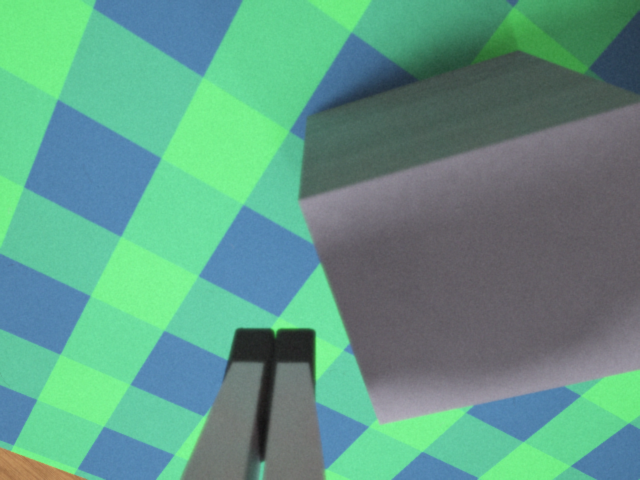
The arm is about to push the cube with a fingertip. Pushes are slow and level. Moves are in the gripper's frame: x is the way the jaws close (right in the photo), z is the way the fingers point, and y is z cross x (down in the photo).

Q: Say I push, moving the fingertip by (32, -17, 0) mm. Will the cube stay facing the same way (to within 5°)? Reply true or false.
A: true
